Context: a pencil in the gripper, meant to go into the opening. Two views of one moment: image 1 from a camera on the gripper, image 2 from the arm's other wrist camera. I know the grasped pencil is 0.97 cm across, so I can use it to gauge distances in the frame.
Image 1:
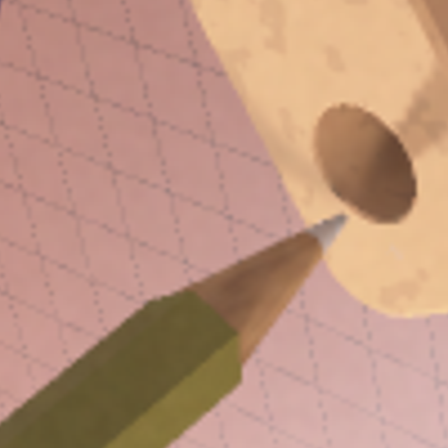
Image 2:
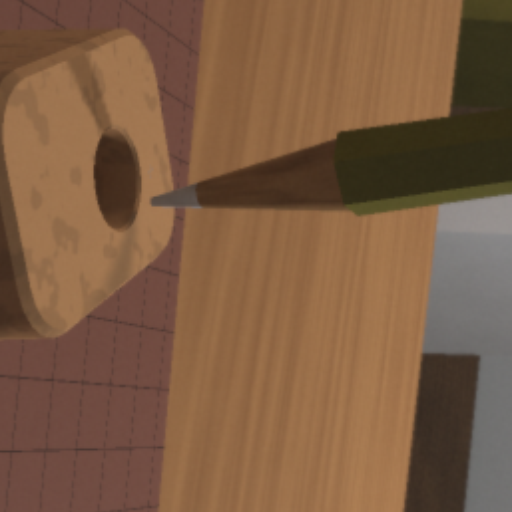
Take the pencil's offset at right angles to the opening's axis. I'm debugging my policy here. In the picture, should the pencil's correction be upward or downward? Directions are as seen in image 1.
Upward
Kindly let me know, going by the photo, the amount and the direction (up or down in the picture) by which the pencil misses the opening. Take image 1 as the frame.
Down, 2.7 mm
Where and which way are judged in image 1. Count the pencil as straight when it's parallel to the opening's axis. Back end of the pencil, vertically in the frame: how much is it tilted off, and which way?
3°, down
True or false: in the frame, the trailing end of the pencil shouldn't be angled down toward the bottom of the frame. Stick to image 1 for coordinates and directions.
True
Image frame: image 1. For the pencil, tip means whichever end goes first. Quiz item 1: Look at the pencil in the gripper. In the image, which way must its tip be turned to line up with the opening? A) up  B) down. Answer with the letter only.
B
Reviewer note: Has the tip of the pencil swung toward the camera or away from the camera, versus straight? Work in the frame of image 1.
The tip has swung 6° away from the camera.
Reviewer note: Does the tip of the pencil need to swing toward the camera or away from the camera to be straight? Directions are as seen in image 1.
The tip needs to swing 6° toward the camera.
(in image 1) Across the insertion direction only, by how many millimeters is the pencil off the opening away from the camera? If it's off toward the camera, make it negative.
+4.6 mm
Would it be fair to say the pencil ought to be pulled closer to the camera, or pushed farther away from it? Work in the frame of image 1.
pulled
